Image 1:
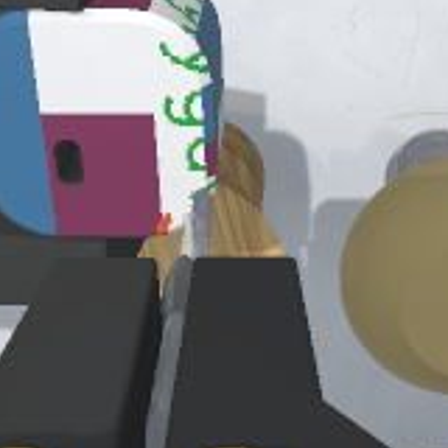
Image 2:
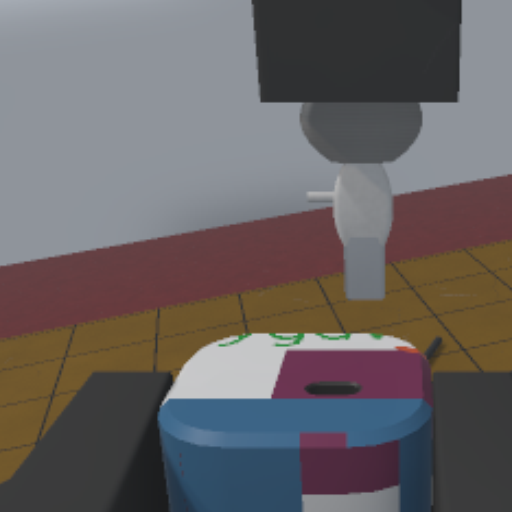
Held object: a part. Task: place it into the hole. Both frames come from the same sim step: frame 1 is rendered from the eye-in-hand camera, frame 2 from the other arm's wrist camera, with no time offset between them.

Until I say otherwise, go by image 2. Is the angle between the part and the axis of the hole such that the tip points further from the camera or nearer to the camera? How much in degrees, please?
0 degrees
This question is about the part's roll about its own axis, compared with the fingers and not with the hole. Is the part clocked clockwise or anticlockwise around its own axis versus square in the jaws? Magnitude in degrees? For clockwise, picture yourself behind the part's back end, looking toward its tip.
0 degrees
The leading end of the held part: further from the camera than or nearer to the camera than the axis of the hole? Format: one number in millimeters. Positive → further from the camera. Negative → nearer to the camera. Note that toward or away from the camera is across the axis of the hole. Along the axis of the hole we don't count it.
14.9
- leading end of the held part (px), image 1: (203, 206)
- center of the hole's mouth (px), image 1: (68, 163)
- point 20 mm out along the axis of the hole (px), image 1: (27, 265)
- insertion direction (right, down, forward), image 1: [0.00, -0.48, 0.88]
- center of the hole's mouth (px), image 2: (333, 388)
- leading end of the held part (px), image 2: (365, 297)
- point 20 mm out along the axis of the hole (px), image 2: (326, 200)
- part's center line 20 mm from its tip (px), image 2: (361, 126)
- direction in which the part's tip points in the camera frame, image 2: [0.00, 0.92, 0.39]
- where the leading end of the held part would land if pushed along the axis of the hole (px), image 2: (366, 332)
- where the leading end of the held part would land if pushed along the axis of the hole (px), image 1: (207, 185)
